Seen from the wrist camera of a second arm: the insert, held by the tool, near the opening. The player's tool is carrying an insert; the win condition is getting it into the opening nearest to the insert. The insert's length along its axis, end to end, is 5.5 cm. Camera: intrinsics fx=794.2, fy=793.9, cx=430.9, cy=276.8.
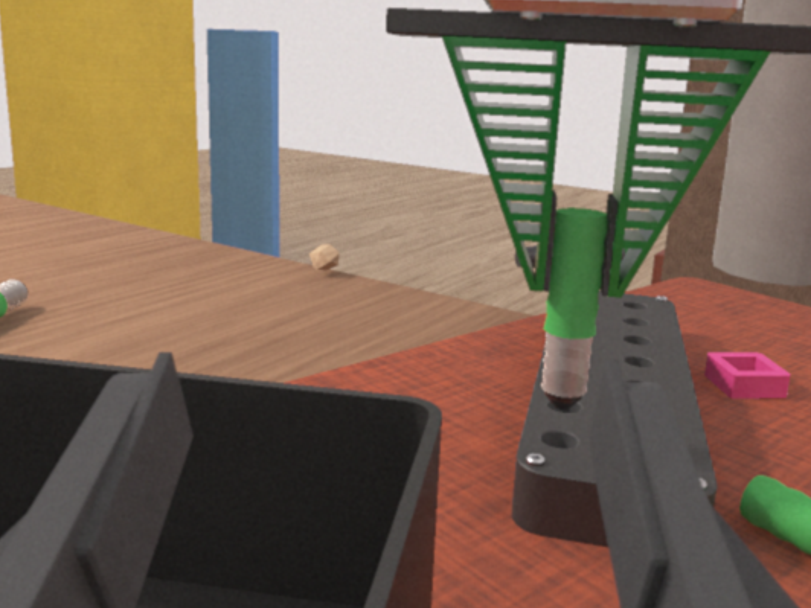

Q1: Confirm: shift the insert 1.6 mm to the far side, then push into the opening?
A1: Yes. It's already straight, so go ahead.

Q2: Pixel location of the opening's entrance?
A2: (559, 438)

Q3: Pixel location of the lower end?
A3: (562, 406)

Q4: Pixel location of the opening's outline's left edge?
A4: (540, 436)

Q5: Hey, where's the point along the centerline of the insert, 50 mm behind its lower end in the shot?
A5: (579, 229)

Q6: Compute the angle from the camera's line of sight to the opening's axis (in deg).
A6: 64 degrees

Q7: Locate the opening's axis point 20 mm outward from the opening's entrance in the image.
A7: (565, 373)

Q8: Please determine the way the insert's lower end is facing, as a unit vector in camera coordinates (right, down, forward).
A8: [-0.05, 0.96, 0.27]

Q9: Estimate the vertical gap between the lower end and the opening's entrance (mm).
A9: 10.7 mm

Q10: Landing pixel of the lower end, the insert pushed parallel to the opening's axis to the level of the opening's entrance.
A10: (558, 441)

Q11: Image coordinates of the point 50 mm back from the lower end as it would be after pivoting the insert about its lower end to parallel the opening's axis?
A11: (579, 229)
